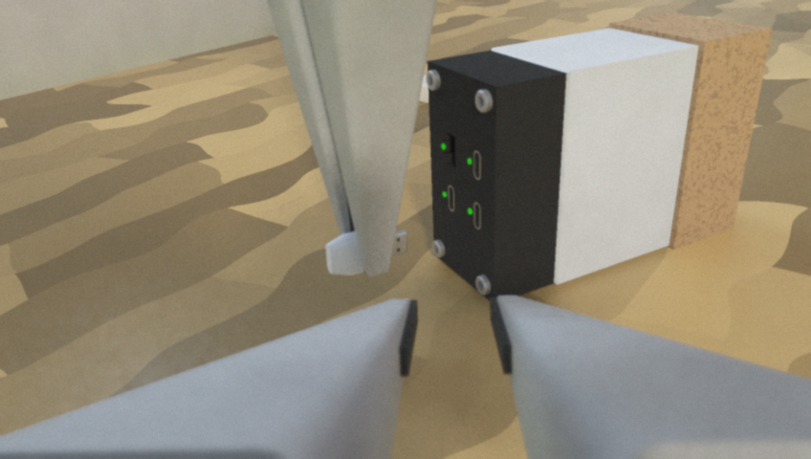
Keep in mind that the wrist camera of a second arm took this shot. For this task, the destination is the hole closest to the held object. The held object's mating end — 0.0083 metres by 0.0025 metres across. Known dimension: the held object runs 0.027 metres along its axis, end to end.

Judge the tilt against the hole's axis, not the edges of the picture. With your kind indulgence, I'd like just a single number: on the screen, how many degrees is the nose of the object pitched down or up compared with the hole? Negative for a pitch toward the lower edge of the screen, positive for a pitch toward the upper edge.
-3°
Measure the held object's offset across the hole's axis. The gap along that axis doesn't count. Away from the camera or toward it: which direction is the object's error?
Away from the camera.
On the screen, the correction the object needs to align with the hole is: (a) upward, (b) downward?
(a) upward
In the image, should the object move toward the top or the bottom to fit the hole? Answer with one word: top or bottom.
top
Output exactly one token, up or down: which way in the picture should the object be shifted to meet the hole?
up
